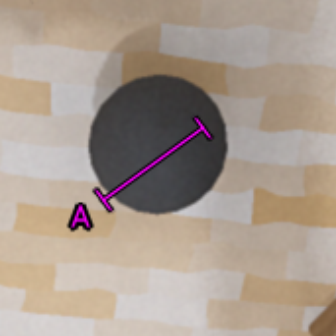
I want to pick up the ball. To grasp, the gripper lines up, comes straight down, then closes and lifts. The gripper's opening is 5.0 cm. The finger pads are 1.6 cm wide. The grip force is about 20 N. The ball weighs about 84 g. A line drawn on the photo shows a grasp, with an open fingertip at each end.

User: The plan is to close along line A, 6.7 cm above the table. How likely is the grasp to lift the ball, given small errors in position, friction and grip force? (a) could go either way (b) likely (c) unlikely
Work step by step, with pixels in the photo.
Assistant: Open fingertips: (103, 200) and (202, 127)
Way in: clear.
Between the pads: nothing. They close 0.3 cm short of it.
Answer: c
